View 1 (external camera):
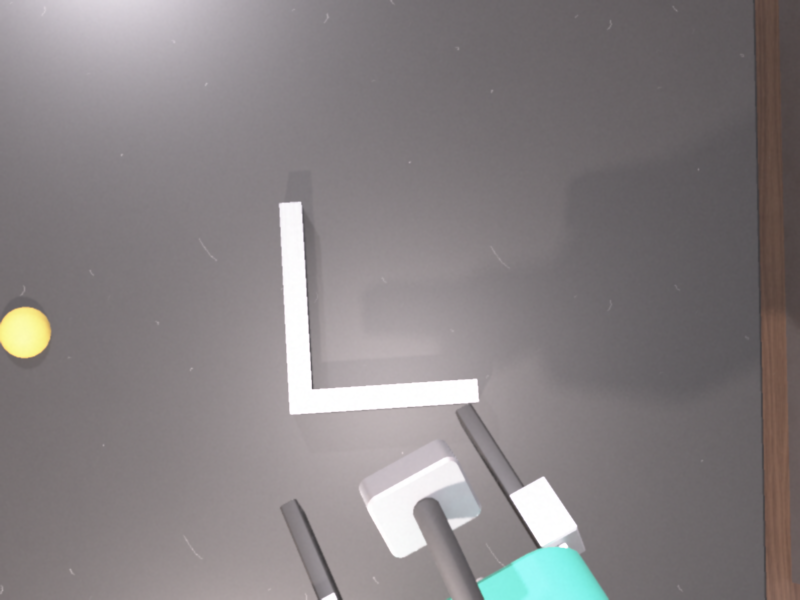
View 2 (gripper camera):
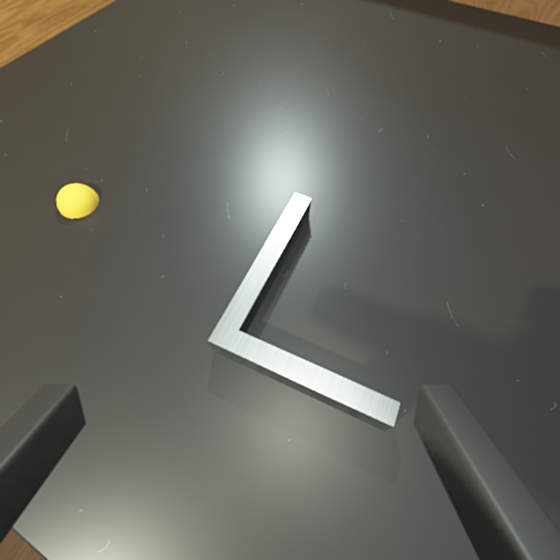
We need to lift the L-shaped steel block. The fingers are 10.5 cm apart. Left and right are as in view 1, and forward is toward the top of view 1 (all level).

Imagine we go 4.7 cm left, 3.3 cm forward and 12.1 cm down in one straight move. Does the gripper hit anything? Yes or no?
Yes
